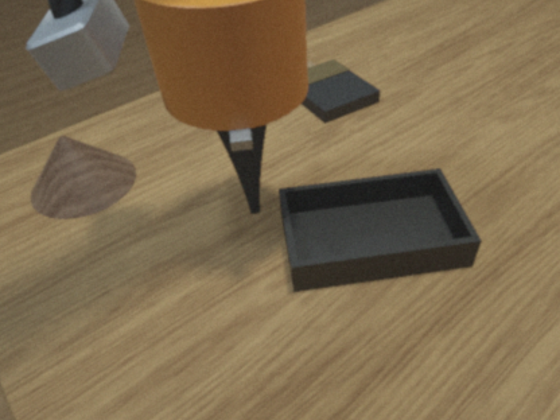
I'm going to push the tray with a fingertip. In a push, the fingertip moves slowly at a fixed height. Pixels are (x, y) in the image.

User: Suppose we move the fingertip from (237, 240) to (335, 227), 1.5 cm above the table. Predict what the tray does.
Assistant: It slides along with almost no turn.
